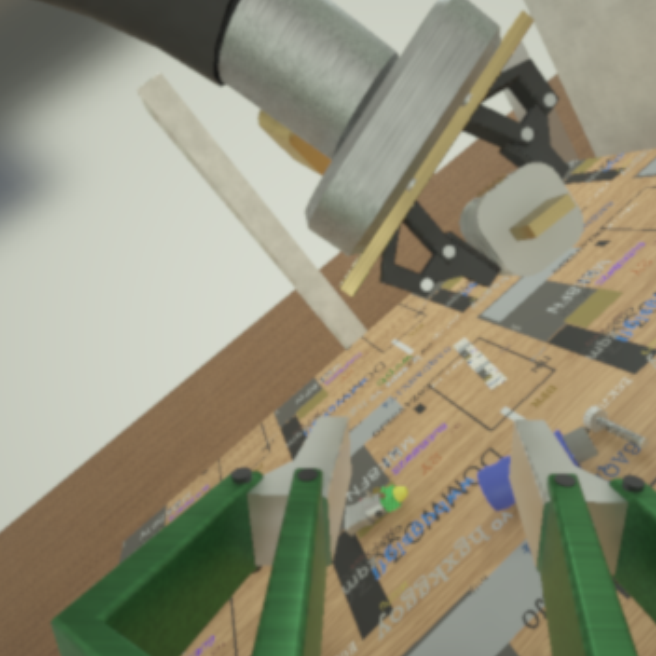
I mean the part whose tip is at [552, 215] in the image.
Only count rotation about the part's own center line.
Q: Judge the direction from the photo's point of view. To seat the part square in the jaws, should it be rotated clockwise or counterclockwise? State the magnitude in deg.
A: counterclockwise, 18 degrees

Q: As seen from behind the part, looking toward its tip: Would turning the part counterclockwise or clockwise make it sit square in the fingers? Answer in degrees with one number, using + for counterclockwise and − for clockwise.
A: -18

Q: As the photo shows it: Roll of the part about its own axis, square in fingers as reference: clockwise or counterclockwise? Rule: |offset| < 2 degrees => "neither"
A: clockwise
